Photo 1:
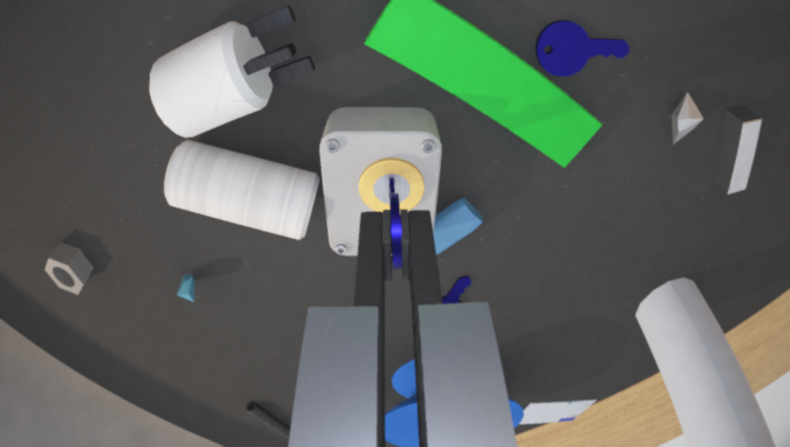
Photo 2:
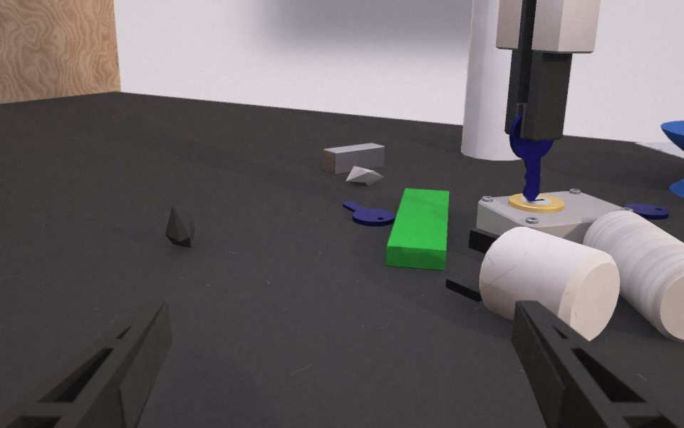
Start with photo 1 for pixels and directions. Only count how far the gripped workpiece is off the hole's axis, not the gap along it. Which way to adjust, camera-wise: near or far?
Far.
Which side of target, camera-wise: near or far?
Near.
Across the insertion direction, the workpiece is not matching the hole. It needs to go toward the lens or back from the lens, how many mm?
Back from the lens, 3.5 mm.
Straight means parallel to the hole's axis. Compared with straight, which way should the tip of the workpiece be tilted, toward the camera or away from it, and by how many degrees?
Toward the camera, 4.2°
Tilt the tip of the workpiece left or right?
Right
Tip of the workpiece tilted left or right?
Left
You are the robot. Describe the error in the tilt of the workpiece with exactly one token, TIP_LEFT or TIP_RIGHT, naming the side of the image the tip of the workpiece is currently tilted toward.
TIP_LEFT
